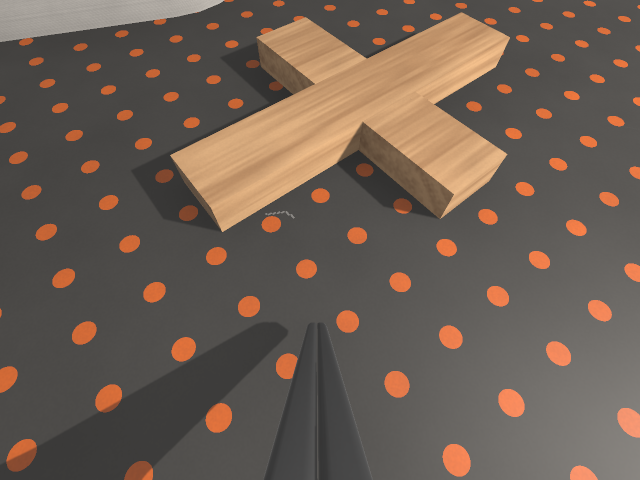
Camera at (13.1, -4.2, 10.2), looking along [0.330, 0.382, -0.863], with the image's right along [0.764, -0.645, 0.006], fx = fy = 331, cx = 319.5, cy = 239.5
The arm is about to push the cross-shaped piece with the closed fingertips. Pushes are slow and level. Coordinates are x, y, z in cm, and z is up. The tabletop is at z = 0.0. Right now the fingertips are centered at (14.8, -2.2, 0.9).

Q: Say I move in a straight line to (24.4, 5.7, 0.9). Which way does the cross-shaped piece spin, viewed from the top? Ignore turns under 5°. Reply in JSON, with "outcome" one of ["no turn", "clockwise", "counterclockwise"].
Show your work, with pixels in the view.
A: The push goes from (316, 327) to (366, 67).
In the view, it goes mostly up.
The center of mass is at (362, 103).
The push's line passes through the center of mass.
Pushing up, through the center of mass, slides it with almost no turn.
Answer: {"outcome": "no turn"}
